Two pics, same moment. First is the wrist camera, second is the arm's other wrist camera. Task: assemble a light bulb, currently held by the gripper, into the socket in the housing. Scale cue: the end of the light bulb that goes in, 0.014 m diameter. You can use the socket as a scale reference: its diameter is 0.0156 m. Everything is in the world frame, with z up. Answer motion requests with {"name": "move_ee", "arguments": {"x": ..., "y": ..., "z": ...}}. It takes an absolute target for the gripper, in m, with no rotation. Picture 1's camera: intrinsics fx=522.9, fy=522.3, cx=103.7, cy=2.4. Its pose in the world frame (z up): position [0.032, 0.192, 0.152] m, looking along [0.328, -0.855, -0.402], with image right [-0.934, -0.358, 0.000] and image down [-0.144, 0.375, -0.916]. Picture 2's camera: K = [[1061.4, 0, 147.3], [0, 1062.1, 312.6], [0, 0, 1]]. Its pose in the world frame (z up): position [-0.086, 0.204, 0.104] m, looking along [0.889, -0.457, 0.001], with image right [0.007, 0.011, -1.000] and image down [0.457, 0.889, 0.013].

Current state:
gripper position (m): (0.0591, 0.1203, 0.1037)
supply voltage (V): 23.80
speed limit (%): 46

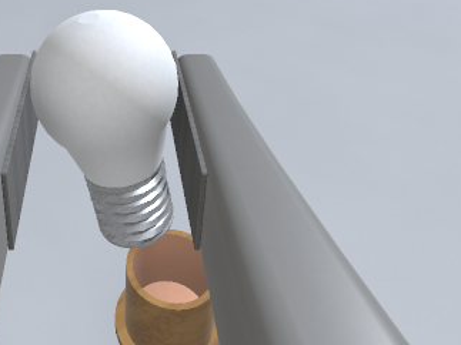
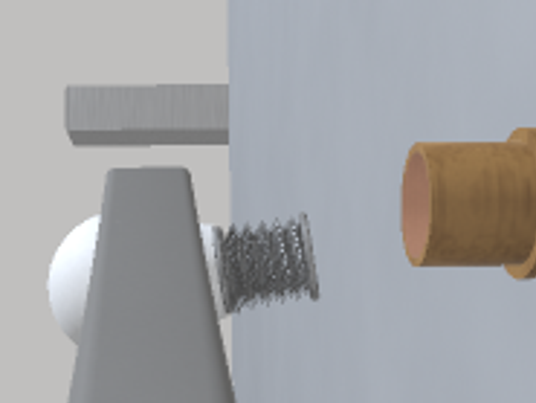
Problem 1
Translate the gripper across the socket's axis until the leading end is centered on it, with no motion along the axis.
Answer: {"name": "move_ee", "arguments": {"x": 0.0529, "y": 0.1156, "z": 0.1037}}

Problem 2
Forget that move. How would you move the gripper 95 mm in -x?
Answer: {"name": "move_ee", "arguments": {"x": -0.0359, "y": 0.1203, "z": 0.1037}}
